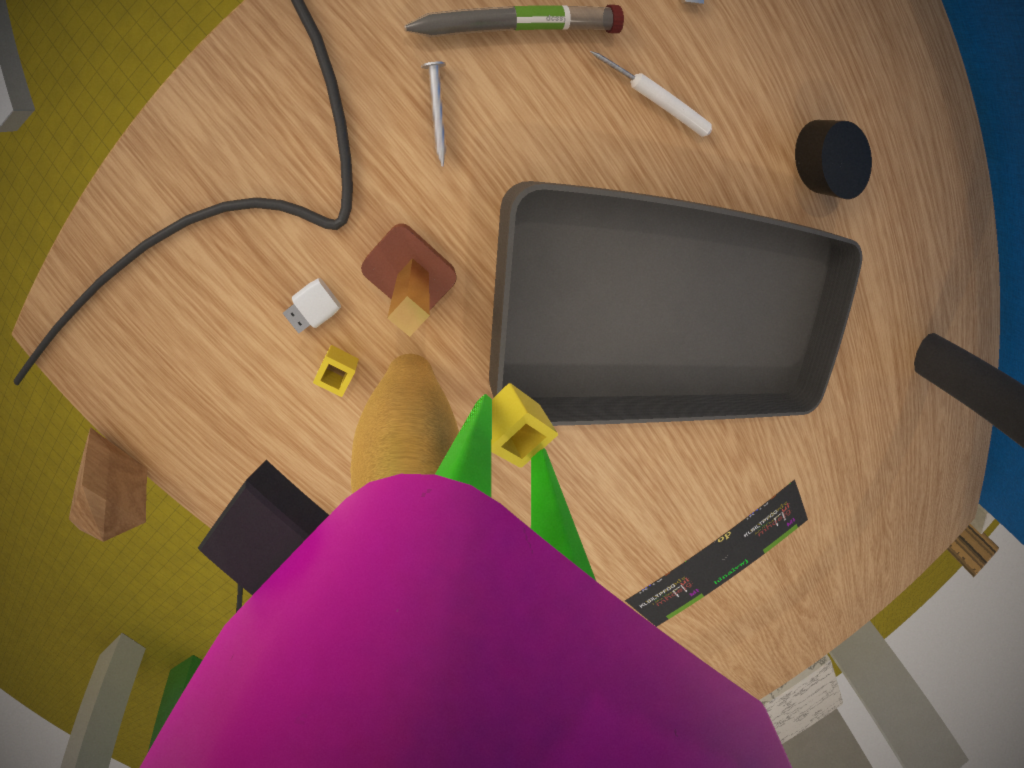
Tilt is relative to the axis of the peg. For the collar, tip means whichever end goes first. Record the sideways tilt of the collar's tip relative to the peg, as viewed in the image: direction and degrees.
Left, 9.8°
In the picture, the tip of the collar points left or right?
left
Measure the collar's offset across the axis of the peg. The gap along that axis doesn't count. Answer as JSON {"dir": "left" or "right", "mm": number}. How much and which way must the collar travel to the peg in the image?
{"dir": "left", "mm": 28.7}
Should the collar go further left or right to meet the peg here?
left
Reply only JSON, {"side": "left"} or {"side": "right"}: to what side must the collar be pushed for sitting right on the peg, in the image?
{"side": "left"}
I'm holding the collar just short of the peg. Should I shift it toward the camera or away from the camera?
I should shift it toward the camera.
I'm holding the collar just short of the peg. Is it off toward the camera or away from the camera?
It's off away from the camera.
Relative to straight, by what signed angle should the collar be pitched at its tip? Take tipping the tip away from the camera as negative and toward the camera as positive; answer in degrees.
-11.8°
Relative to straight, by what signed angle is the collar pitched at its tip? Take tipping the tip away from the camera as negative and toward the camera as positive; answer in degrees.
+11.8°
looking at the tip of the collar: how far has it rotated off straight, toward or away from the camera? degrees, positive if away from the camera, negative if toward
-11.8°
